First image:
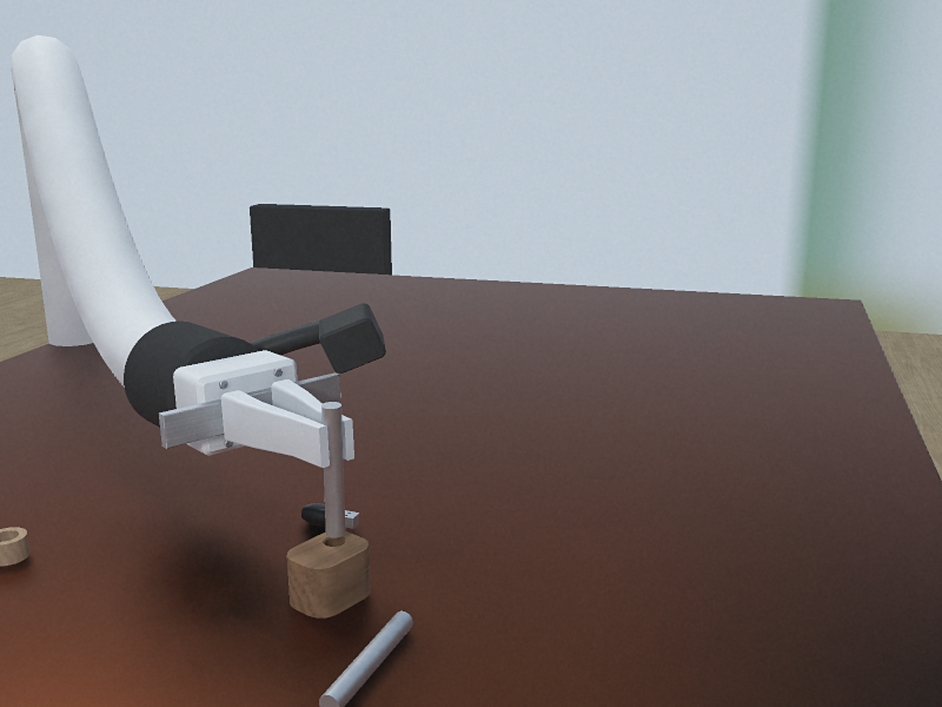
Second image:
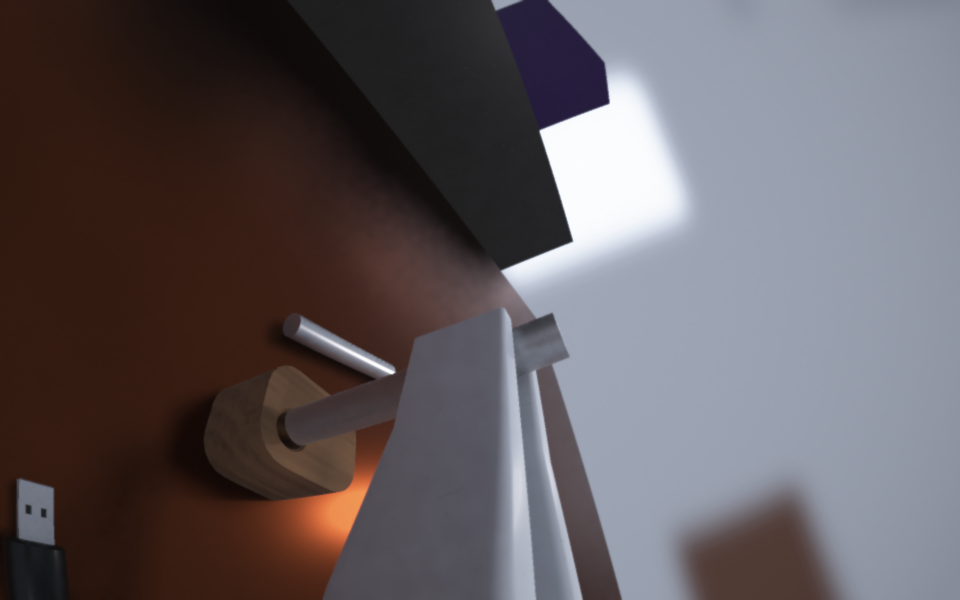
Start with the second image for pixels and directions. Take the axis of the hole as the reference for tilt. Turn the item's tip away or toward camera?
away
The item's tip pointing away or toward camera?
toward
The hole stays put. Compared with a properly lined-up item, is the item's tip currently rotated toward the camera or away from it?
The tip is rotated 2° toward the camera.
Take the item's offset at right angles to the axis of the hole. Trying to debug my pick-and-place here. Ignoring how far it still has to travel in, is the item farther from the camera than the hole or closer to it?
Closer
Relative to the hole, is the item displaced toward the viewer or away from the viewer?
Toward the viewer
